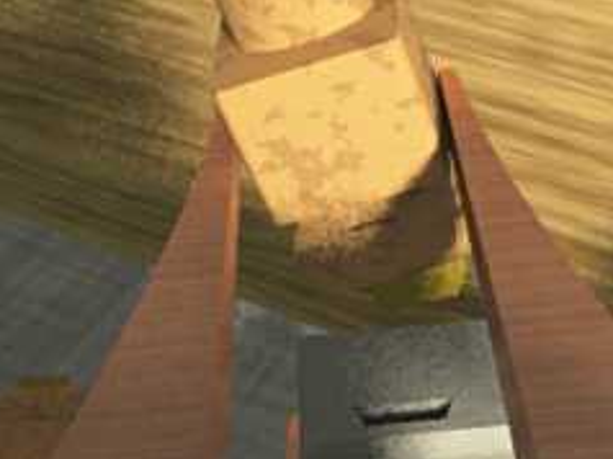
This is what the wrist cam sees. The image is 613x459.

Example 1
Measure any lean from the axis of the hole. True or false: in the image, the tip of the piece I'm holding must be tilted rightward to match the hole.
False
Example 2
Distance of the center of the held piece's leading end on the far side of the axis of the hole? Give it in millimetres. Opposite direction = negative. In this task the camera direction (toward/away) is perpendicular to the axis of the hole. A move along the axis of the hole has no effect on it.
0.4
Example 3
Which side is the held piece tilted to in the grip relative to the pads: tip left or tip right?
right
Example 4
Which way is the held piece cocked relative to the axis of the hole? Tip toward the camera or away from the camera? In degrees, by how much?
away, 2°
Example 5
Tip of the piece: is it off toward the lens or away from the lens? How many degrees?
Away from the lens, 2°
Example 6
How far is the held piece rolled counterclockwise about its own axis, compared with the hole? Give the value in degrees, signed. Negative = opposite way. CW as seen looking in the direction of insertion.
-3
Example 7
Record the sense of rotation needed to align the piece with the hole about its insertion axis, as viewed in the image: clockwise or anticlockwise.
anticlockwise
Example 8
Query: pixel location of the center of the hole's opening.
x=404, y=412
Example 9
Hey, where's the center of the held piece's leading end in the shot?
x=421, y=295
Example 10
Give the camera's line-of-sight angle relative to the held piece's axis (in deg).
49°
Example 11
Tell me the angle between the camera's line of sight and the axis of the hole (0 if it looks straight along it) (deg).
44°
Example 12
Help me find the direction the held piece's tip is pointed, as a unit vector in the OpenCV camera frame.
[0.32, 0.80, 0.50]
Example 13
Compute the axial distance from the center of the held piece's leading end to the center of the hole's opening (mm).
22.9 mm
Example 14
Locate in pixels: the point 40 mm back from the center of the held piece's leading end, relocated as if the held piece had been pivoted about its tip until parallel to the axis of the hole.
x=409, y=56
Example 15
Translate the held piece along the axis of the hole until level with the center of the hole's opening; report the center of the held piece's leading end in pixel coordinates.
x=426, y=409
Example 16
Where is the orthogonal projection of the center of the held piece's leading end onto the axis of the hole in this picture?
x=397, y=298
